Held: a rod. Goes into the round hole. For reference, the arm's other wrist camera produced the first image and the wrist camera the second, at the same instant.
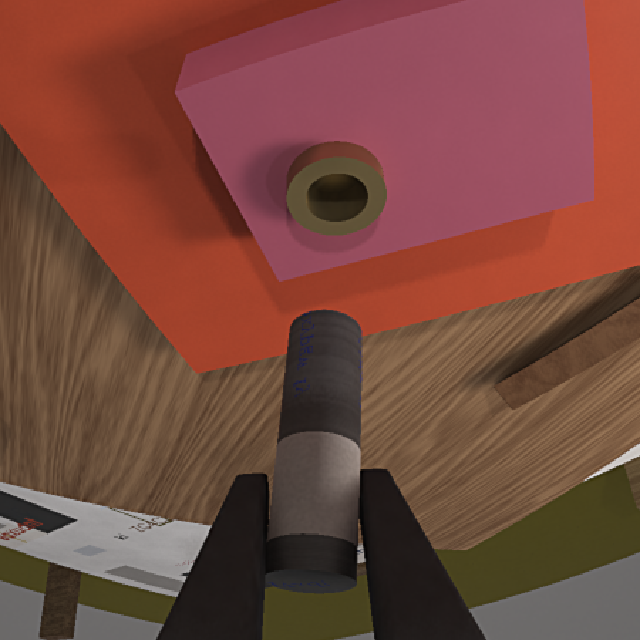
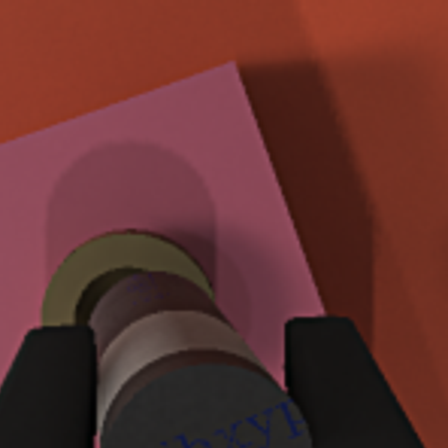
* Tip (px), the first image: (325, 333)
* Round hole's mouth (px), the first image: (337, 198)
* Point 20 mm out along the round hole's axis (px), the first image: (343, 259)
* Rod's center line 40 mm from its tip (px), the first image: (313, 530)
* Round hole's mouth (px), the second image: (128, 321)
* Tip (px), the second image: (155, 338)
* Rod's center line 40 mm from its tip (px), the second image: (195, 434)
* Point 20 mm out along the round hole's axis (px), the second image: (121, 349)
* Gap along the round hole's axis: 36 mm
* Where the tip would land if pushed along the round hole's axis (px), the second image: (161, 289)
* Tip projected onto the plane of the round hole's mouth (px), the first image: (318, 212)
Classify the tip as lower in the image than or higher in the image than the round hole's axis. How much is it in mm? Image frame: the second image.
Higher, 4 mm
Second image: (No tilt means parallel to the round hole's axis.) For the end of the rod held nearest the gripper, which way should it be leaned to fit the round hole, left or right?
left
